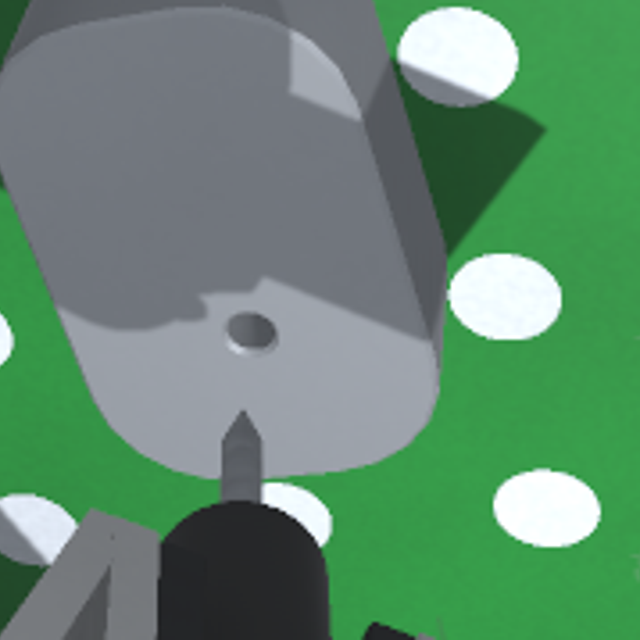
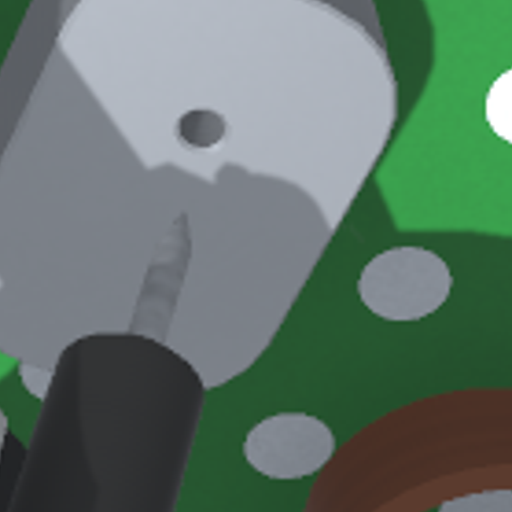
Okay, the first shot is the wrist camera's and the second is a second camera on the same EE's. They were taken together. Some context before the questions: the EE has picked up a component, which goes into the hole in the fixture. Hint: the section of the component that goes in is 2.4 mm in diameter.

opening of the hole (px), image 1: [250, 334]
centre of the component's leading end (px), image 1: [243, 412]
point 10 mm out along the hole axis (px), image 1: [226, 451]
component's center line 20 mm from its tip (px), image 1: [239, 622]
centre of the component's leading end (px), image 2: [184, 214]
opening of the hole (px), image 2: [202, 131]
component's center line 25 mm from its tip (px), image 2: [100, 483]
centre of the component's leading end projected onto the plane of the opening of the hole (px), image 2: [175, 143]
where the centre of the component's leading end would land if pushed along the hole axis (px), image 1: [262, 311]

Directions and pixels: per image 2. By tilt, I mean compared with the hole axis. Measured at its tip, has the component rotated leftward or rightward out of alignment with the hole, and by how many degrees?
Rightward, 16.2°

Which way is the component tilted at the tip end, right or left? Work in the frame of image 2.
Right

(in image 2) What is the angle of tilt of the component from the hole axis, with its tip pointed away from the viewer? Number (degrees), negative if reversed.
-5.5

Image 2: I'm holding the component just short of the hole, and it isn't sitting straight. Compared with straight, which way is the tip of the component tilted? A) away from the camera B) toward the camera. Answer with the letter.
B

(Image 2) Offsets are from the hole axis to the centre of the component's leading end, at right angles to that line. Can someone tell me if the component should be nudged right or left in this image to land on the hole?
It should be nudged right.

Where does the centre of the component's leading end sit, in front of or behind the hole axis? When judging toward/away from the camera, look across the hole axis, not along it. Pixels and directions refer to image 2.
behind

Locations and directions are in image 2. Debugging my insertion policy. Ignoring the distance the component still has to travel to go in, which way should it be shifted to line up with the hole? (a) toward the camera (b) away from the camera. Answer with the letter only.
a
